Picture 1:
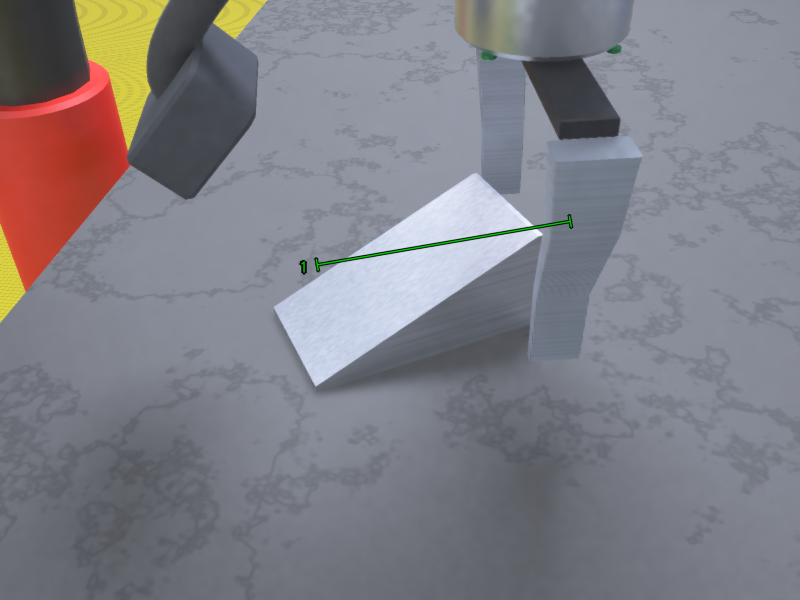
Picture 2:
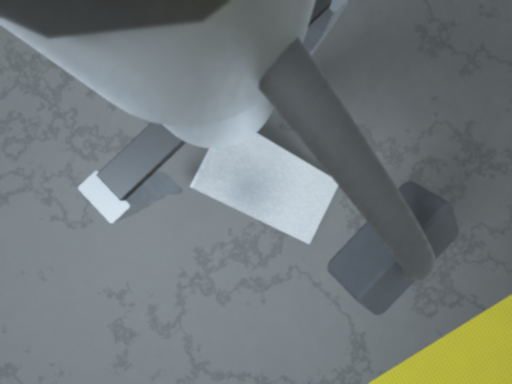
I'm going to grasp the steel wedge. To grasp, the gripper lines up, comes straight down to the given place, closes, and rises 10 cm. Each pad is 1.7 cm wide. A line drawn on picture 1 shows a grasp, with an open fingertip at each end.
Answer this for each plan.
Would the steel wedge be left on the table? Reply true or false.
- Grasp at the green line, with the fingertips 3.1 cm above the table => true
